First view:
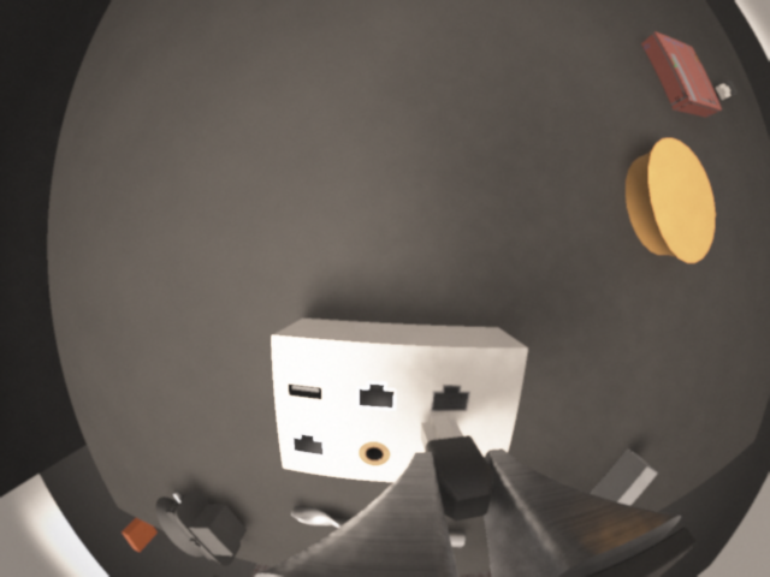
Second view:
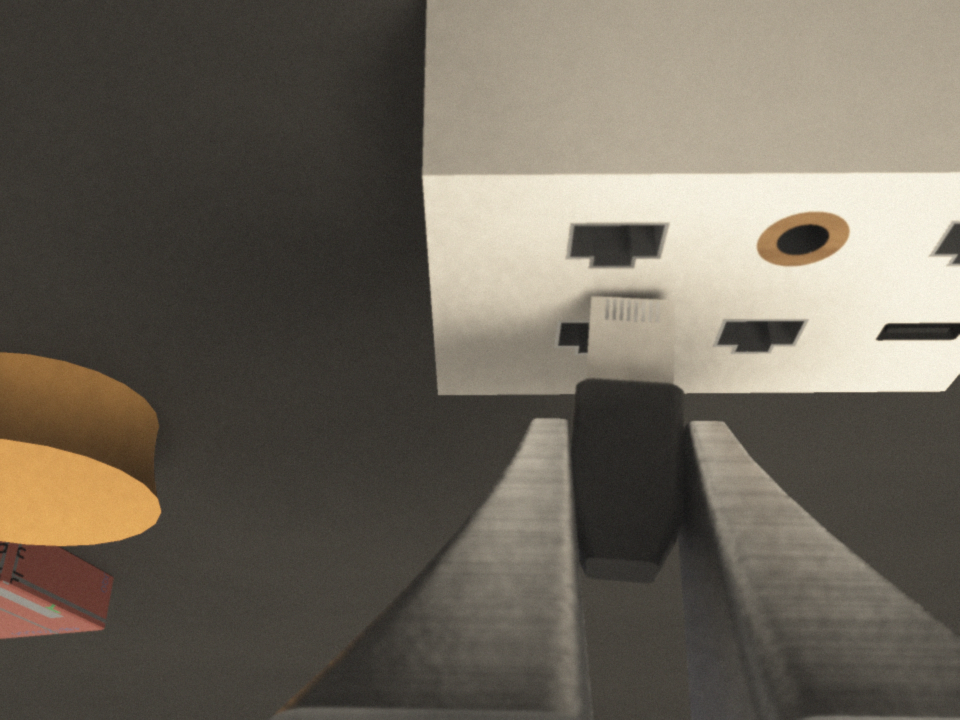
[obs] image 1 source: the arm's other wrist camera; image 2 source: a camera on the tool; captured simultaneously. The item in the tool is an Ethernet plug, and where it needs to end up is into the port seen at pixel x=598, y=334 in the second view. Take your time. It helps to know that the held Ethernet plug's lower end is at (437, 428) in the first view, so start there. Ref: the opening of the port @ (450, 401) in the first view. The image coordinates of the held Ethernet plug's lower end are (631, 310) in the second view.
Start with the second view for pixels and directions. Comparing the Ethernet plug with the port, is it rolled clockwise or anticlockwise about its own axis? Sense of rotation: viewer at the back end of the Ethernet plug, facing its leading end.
anticlockwise

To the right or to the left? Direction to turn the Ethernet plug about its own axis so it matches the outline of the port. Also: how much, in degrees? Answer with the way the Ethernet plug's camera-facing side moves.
right, 4 degrees

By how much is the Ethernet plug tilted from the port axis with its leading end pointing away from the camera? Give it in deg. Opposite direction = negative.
1

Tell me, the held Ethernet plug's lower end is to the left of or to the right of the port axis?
right

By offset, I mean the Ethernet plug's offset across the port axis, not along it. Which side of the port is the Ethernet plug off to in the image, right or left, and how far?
Right, 5.2 mm

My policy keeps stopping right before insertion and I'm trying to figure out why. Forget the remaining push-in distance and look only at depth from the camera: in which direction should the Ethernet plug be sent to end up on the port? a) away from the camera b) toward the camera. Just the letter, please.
a

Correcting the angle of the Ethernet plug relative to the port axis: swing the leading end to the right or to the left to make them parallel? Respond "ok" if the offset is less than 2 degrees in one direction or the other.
left

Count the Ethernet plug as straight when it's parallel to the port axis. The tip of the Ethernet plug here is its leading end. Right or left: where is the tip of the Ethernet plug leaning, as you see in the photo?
right
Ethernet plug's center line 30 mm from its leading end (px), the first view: (462, 485)
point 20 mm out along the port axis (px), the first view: (460, 432)
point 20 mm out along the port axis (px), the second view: (608, 453)
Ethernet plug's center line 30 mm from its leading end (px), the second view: (623, 505)
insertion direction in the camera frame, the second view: [-0.01, -0.86, 0.51]
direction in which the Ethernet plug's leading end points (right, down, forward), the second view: [0.11, -0.85, 0.51]
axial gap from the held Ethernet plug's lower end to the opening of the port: 2.1 mm
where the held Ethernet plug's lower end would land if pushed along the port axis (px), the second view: (630, 298)
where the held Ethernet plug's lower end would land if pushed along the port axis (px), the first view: (436, 425)
